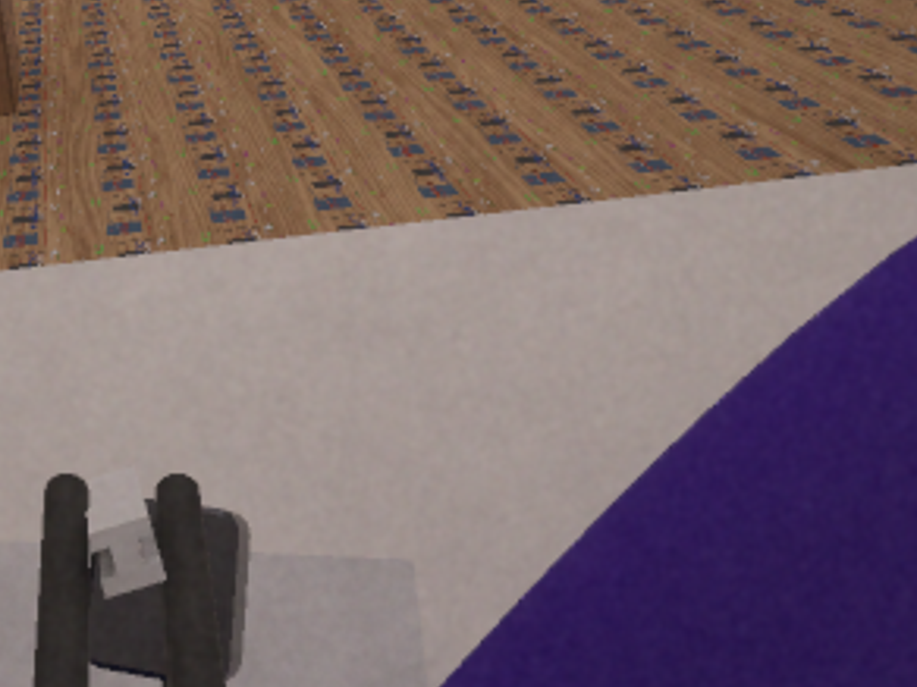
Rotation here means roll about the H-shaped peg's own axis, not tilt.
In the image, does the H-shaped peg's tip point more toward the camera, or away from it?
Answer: away
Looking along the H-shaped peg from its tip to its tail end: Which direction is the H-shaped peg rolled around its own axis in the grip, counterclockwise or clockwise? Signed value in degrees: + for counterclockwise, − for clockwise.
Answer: -16
